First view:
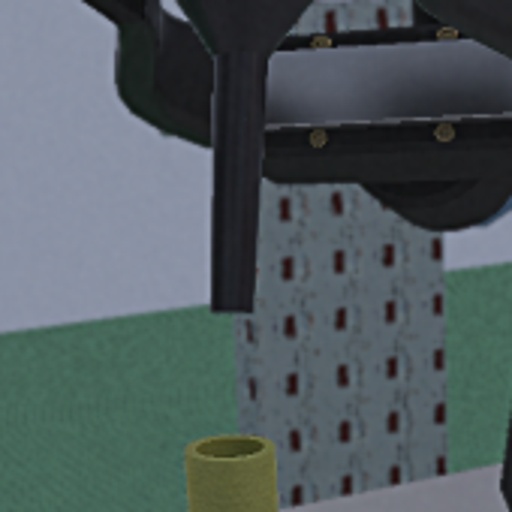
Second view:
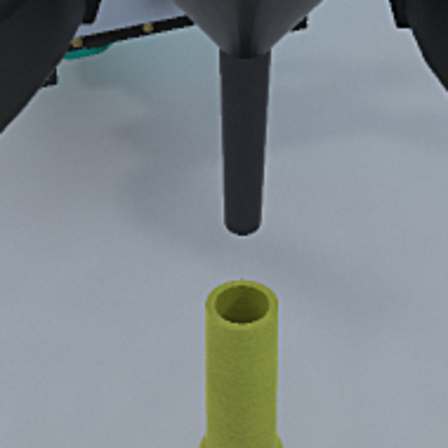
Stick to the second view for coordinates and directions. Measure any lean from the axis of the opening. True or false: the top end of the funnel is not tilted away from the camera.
True
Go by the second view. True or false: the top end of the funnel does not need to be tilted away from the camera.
False
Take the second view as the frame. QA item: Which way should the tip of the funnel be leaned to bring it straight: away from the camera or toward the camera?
The tip should be leaned 16° toward the camera.
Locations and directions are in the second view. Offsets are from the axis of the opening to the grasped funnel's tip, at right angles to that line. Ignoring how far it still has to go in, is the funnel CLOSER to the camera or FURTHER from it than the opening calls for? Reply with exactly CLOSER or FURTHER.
CLOSER
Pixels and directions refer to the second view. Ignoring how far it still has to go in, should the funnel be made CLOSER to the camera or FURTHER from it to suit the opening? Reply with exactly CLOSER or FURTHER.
FURTHER
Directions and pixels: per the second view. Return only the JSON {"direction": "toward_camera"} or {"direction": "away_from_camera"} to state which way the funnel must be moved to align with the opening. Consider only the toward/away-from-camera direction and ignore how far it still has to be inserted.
{"direction": "away_from_camera"}
